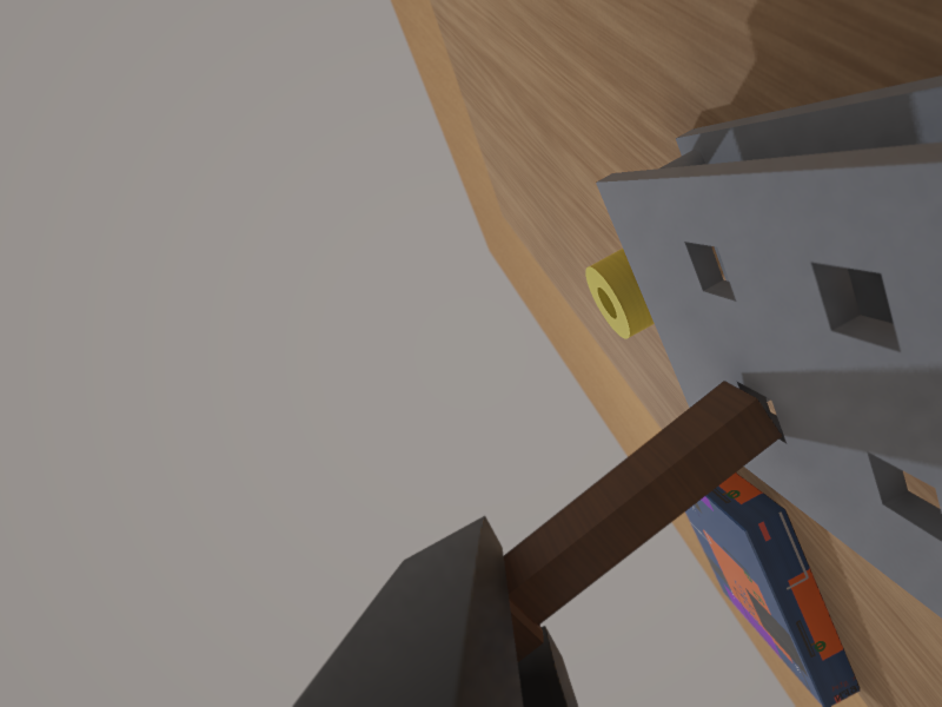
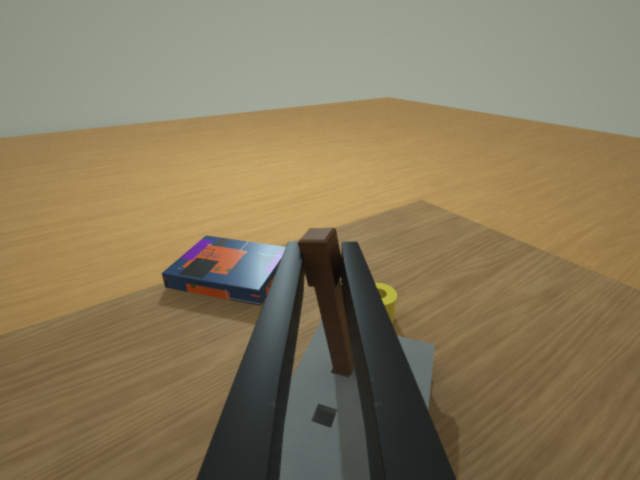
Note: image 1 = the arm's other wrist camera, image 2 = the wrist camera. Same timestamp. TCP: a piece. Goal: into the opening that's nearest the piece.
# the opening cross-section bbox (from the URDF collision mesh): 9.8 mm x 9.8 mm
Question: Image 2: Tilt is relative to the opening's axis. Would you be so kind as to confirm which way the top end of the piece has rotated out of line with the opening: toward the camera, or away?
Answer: Away
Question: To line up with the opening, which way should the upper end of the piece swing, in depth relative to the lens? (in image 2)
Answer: Toward the lens
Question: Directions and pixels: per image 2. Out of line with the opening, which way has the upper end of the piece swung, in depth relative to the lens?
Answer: Away from the lens
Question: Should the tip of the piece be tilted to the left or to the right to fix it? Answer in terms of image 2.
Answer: The tip should be tilted to the left.
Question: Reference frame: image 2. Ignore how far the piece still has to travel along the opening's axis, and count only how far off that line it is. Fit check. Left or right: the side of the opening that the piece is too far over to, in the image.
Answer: Right
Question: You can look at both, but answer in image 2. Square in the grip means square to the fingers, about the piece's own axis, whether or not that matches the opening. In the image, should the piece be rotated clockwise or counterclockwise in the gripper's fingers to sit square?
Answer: counterclockwise
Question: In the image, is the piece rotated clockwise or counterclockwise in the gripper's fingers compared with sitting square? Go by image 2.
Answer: clockwise
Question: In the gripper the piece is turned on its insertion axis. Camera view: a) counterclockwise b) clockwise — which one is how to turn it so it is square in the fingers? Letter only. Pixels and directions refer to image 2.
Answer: a
